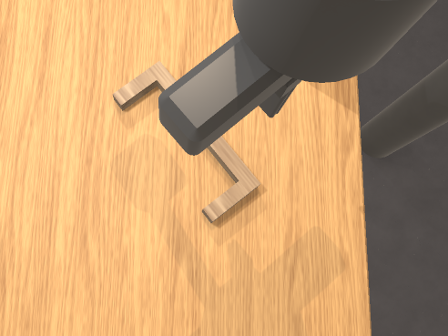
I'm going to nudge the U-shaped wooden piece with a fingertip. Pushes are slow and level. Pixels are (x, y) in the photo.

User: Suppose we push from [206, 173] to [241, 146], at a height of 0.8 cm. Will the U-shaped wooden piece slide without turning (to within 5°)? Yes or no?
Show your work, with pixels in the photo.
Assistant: In the photo, it goes mostly right.
The center of mass is at [193, 133].
The push's line passes below the center of mass.
Pushing right, below the center of mass, turns it counterclockwise.
Answer: No
